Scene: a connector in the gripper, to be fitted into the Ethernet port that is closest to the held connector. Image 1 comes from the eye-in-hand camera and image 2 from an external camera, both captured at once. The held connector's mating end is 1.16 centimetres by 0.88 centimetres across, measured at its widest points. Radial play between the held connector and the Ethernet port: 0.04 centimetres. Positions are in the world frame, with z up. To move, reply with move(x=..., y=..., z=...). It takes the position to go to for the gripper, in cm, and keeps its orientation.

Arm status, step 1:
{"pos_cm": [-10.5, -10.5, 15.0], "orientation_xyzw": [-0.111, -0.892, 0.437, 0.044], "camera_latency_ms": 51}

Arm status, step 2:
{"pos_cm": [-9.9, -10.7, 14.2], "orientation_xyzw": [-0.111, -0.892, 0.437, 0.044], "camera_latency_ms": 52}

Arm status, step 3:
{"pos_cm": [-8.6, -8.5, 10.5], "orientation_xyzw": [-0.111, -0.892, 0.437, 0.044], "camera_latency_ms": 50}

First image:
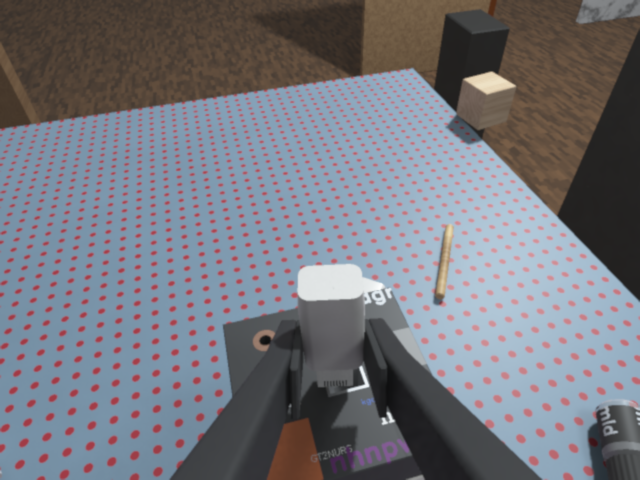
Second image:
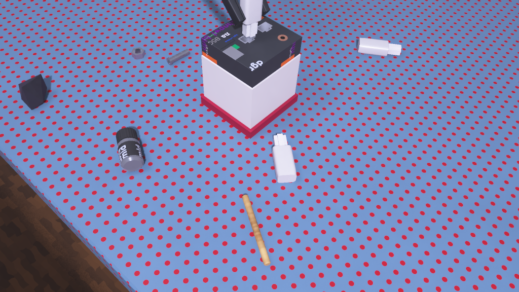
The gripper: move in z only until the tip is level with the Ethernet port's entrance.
move(x=-8.6, y=-8.5, z=10.2)
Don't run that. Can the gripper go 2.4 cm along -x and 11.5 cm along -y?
move(x=-11.0, y=-20.0, z=10.5)
